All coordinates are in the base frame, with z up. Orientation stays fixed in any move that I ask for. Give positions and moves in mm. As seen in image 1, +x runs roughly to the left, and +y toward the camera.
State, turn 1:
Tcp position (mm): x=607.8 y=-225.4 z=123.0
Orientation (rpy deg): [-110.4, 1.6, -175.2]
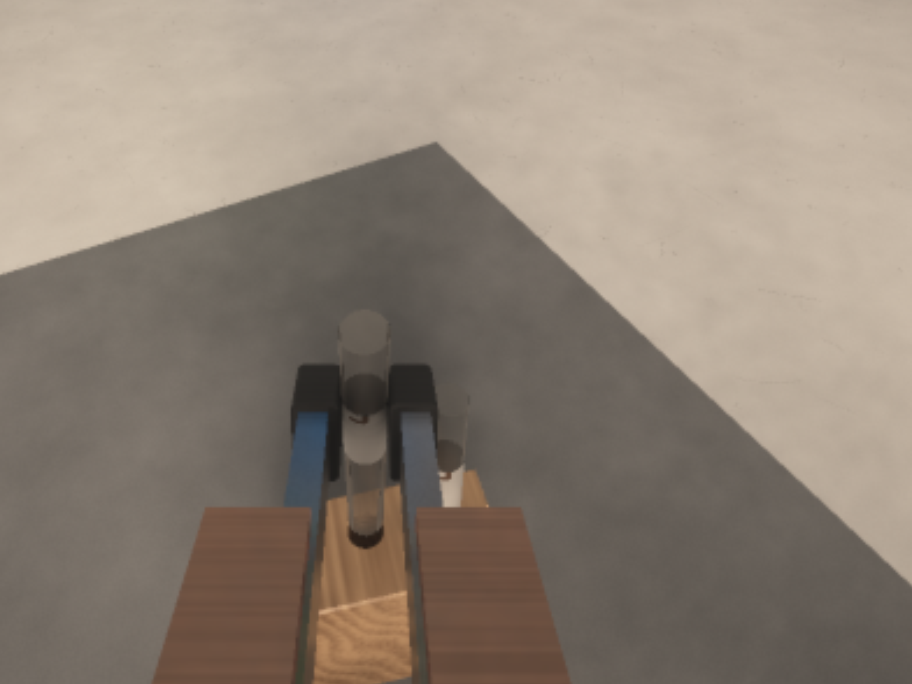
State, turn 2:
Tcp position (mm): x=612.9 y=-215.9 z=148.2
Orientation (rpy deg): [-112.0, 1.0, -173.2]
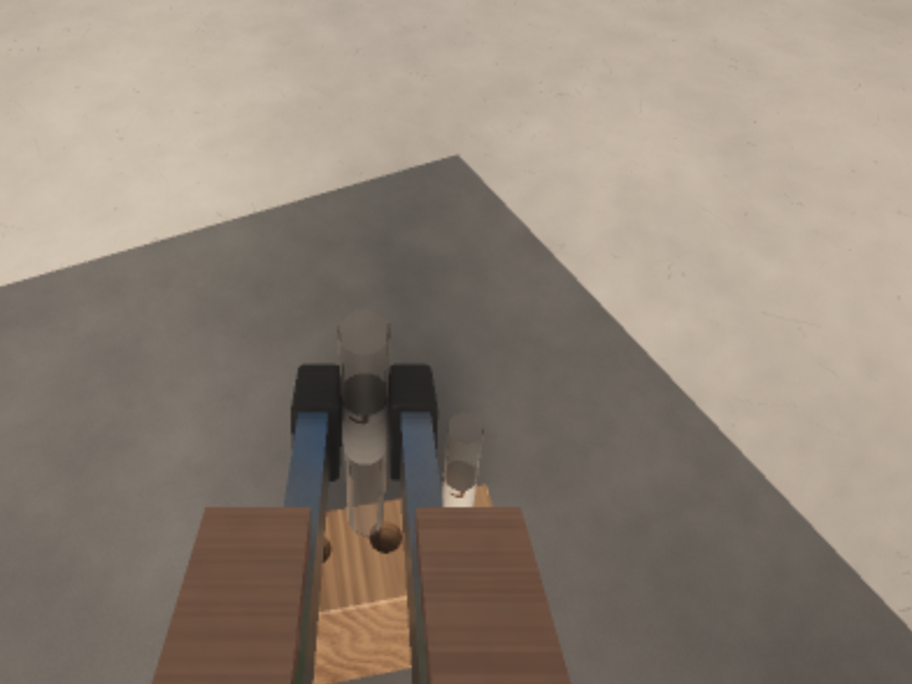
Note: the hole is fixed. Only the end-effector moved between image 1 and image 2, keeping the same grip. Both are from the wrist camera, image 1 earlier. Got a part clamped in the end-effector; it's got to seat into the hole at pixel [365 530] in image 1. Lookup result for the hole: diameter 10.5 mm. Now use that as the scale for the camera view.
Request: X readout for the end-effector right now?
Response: 612.9
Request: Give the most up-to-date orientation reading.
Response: [-112.0, 1.0, -173.2]
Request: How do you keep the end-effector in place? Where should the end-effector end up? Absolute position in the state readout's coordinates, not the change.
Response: x=612.9 y=-215.9 z=148.2
